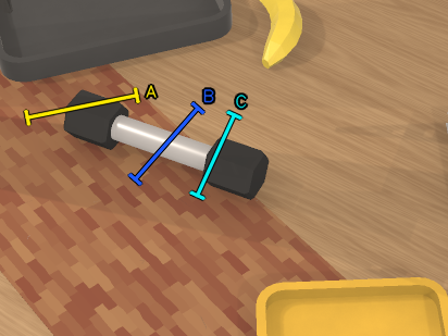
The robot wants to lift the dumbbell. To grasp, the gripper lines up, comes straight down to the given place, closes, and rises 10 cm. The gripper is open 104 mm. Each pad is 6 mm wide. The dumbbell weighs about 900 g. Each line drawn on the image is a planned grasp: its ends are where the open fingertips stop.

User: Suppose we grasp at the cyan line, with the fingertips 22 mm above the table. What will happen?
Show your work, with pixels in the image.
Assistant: Open fingertips: [197, 195] and [234, 115]
Way in: clear.
The fingers overlap it by 19 mm from their tips.
They meet a corner or a slope.
That's too steep for friction to hold.
Answer: It slips out of the fingers as they lift.
